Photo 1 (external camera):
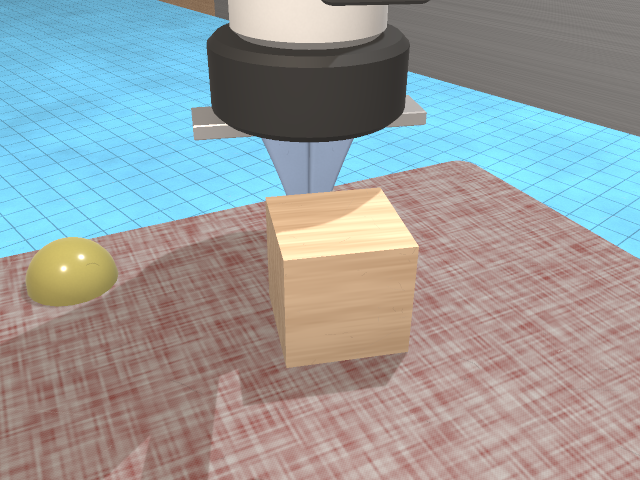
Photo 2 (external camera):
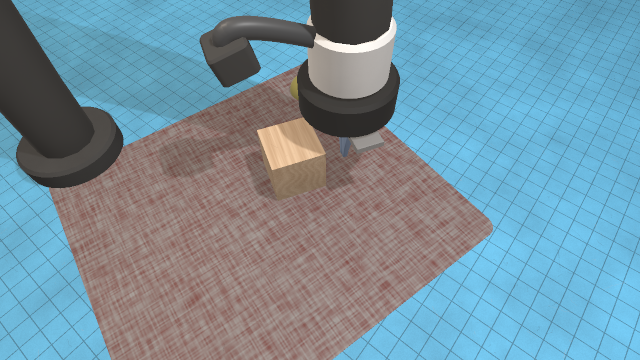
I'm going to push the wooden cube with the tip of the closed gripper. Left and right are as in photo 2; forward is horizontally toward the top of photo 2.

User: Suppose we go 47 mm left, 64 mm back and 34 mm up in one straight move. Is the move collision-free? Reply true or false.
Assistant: false
